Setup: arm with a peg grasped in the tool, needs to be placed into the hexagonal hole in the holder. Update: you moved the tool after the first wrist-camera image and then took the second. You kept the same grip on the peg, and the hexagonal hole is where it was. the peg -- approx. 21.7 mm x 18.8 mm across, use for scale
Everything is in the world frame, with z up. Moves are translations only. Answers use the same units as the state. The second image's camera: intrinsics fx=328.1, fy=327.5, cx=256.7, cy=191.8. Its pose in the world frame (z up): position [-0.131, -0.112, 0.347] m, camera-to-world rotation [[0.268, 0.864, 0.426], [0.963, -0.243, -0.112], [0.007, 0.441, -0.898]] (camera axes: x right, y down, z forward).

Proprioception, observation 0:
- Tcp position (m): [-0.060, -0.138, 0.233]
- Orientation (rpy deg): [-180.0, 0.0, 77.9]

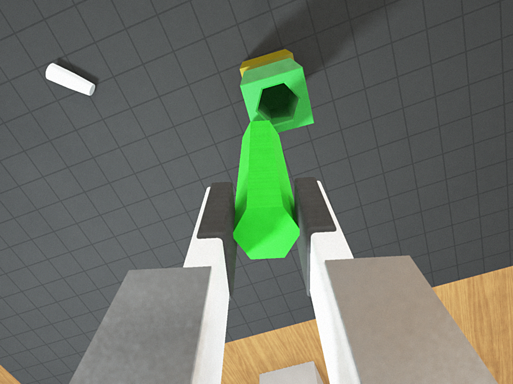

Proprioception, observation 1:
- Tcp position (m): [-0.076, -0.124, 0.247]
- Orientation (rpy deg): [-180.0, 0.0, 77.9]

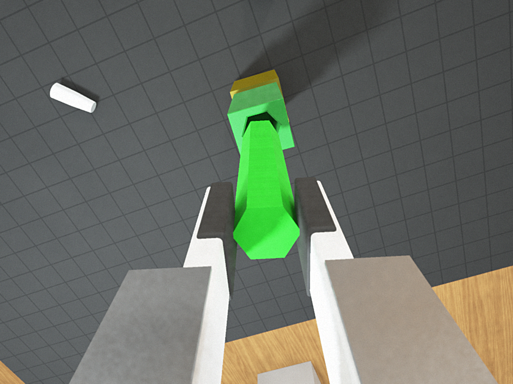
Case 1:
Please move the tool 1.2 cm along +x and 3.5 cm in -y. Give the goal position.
[-0.064, -0.159, 0.247]

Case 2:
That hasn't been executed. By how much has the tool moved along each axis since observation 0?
[-0.016, 0.014, 0.014]
